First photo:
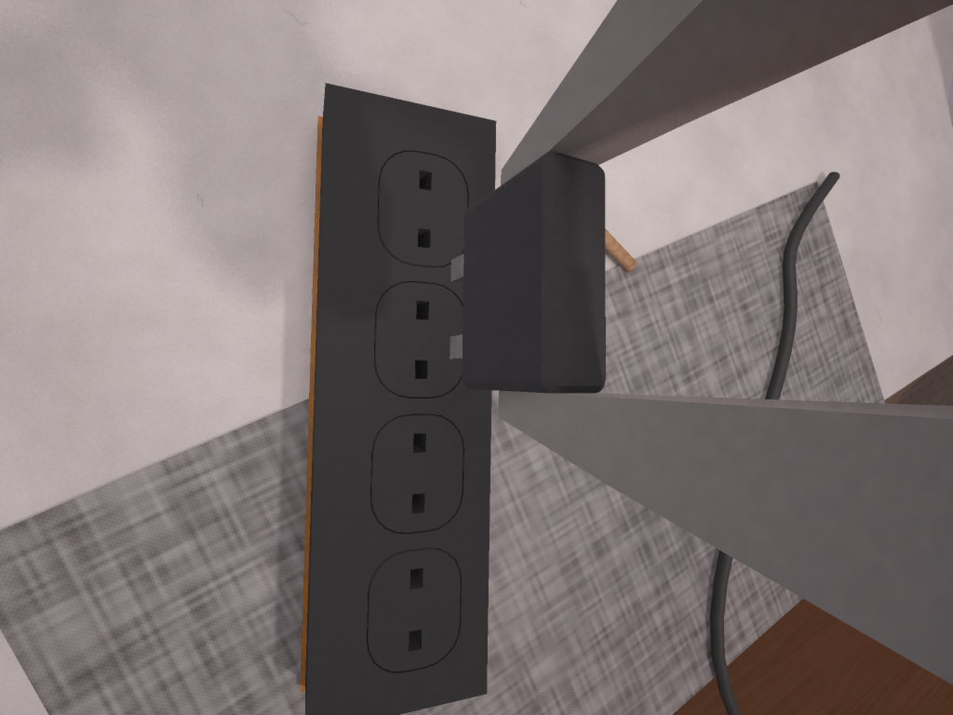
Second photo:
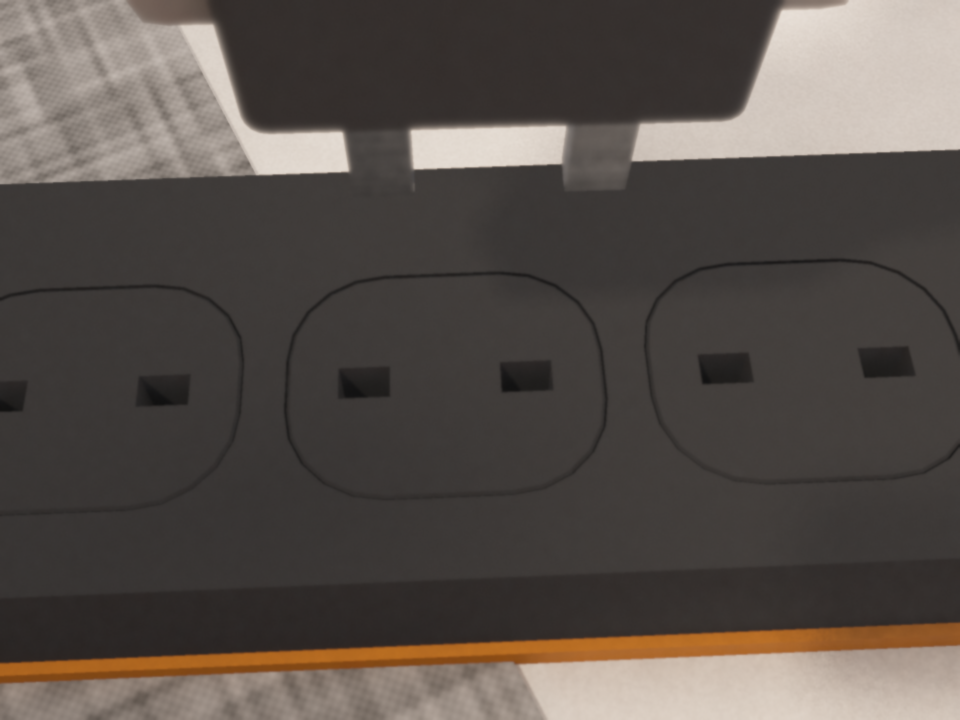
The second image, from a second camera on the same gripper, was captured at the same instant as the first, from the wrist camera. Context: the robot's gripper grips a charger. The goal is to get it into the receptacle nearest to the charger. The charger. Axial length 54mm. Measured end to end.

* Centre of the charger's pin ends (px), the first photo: (456, 310)
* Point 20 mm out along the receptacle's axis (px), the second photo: (440, 297)
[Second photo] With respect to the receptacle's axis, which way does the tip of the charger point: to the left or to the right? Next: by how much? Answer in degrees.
Left, 1 deg
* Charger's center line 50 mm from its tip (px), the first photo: (565, 276)
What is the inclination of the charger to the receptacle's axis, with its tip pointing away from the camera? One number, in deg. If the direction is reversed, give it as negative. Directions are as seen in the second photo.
7
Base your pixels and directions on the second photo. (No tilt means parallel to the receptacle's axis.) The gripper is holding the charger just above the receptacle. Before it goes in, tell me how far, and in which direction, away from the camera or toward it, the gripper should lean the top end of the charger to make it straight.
7 degrees, away from the camera
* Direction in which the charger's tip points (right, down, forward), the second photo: [-0.01, 0.40, 0.92]
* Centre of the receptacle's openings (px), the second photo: (445, 379)
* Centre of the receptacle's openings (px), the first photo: (421, 339)
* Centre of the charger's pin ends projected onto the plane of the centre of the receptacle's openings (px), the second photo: (488, 375)
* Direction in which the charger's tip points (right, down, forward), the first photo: [-0.46, 0.04, 0.89]
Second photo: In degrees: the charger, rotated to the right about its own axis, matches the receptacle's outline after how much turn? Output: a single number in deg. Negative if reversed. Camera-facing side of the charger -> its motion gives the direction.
0
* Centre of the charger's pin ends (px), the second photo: (488, 179)
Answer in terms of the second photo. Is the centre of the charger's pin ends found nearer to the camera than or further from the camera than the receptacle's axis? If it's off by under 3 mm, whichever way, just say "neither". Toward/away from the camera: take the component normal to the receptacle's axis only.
neither
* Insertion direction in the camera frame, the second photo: [0.01, 0.51, 0.86]
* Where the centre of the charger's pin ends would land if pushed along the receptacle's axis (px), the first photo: (421, 324)
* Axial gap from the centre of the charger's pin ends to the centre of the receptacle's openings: 42 mm
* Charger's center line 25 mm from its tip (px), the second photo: (493, 22)
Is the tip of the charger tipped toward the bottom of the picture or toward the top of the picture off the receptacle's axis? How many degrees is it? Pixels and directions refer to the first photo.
Down, 1 deg
